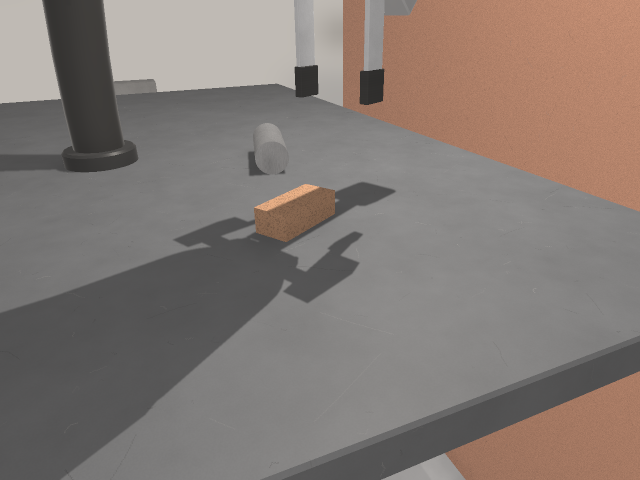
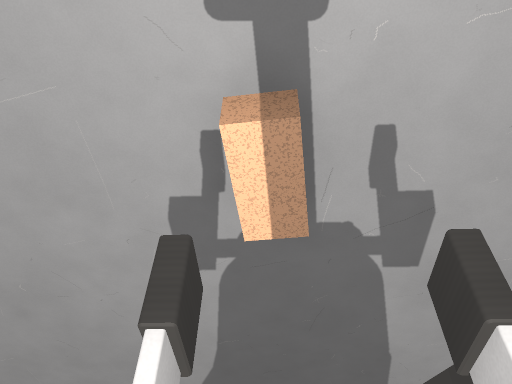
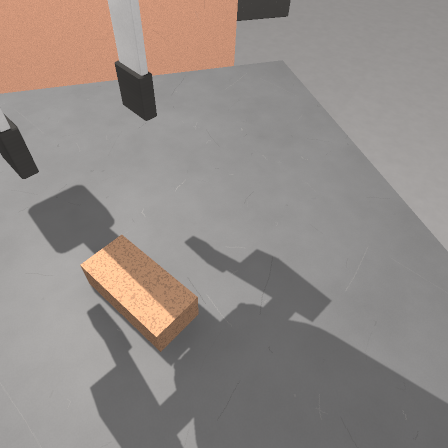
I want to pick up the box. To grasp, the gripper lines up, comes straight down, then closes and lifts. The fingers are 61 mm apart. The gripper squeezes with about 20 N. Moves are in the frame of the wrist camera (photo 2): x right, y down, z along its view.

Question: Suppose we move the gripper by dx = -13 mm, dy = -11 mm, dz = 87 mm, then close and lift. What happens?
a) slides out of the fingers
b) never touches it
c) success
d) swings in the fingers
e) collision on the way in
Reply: b

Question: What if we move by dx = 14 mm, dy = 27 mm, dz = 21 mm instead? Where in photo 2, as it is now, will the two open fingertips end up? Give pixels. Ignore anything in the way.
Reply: [253, 338] and [452, 336]

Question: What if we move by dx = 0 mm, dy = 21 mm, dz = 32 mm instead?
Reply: [212, 310] and [395, 308]

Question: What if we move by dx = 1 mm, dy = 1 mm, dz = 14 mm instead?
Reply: [207, 257] and [417, 253]

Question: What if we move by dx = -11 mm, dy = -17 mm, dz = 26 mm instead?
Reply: [175, 198] and [366, 193]

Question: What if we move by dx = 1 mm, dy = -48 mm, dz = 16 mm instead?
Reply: [208, 92] and [416, 85]
